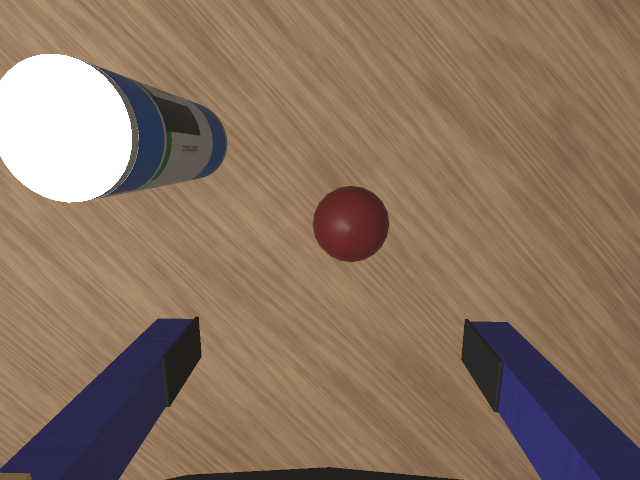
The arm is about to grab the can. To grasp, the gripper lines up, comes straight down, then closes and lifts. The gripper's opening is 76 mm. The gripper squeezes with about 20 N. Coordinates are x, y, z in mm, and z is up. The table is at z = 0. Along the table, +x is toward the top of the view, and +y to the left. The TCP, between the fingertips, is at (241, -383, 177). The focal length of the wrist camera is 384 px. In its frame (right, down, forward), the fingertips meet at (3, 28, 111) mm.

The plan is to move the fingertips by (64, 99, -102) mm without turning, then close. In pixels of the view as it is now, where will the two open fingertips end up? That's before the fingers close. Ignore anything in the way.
(68, 130) and (212, 130)

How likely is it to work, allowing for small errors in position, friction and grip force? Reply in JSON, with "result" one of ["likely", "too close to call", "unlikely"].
{"result": "likely"}
